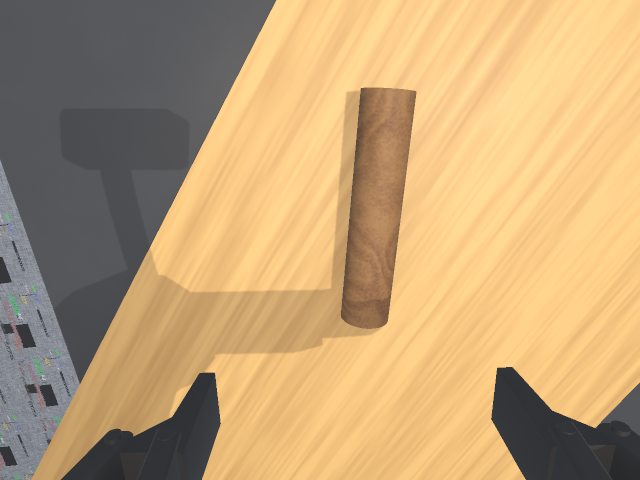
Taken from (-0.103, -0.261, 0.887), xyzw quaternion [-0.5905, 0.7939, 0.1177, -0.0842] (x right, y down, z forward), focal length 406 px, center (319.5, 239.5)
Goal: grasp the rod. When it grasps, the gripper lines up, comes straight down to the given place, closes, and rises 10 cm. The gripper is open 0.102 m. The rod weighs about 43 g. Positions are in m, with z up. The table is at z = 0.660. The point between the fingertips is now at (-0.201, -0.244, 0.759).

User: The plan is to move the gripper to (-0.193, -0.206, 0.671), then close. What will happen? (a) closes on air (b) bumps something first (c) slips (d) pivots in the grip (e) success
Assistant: b
